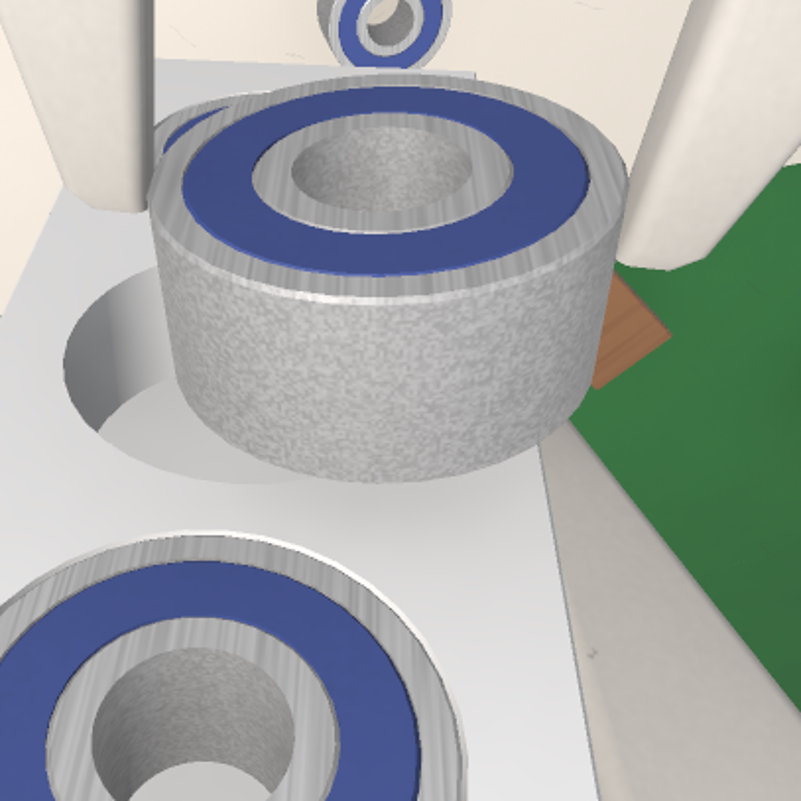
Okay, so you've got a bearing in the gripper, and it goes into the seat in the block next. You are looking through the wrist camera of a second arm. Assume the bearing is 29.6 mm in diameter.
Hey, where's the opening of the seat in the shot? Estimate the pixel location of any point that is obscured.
[251, 351]
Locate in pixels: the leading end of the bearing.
[379, 338]
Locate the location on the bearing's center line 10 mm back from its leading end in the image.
[380, 213]
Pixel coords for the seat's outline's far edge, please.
[264, 250]
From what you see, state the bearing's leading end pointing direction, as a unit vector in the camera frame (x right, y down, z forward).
[0.08, 0.74, 0.67]
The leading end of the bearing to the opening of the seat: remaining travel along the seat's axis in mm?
6 mm
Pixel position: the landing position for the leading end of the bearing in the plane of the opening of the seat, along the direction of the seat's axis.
[371, 404]
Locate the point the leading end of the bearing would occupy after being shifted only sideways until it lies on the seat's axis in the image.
[251, 285]
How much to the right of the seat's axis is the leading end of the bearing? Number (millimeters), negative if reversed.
10
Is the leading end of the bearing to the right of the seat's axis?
Yes
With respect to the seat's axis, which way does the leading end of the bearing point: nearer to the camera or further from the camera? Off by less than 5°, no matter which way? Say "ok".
ok
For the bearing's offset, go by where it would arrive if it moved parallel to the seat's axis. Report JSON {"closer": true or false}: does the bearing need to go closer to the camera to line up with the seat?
{"closer": false}
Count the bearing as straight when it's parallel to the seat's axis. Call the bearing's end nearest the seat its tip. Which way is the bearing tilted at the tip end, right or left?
Right
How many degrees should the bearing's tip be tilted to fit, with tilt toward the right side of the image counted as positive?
-5°
